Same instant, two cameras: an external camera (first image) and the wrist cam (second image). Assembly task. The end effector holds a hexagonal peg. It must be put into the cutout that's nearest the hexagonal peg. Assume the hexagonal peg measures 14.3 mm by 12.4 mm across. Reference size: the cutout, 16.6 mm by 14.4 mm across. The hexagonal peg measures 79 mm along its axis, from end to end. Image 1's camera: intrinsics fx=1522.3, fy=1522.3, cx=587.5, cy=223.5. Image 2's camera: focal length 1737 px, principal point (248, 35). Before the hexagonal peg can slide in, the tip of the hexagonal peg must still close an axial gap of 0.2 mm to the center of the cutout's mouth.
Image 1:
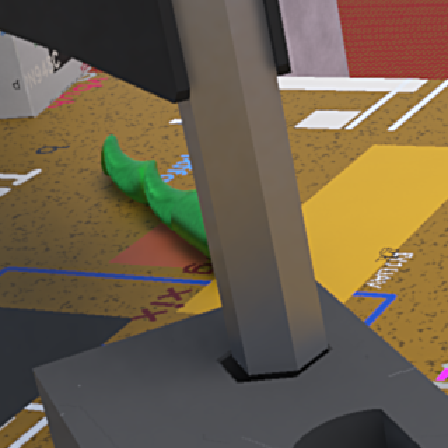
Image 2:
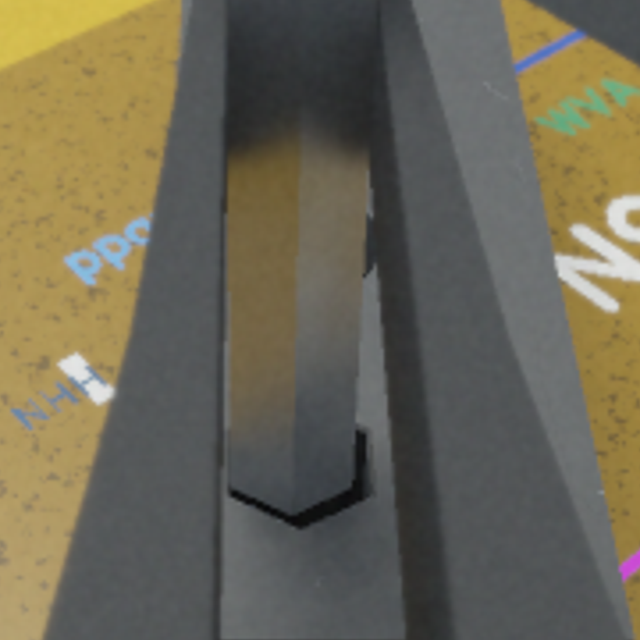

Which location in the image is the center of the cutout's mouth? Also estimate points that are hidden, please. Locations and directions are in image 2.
(299, 461)
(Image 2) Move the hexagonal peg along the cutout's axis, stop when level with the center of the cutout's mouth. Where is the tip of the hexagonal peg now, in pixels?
(290, 460)
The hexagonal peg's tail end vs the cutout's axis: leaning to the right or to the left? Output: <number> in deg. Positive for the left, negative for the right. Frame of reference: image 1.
0
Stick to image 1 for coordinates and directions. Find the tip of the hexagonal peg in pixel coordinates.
(280, 351)
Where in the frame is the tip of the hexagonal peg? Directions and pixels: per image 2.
(290, 459)
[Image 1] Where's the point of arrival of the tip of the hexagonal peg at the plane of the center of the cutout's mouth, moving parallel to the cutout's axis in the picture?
(280, 352)
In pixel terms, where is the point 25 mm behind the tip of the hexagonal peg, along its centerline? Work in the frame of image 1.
(249, 198)
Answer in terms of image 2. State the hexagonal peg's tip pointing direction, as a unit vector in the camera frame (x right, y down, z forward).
[0.00, 0.82, 0.58]
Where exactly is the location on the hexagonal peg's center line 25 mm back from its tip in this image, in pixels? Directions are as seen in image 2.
(294, 281)
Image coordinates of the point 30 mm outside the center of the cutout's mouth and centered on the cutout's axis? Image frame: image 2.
(305, 244)
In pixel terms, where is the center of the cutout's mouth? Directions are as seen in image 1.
(274, 354)
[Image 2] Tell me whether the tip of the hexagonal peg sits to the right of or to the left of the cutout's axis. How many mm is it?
1 mm left
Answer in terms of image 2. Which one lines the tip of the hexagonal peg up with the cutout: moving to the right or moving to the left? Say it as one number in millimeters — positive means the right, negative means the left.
1
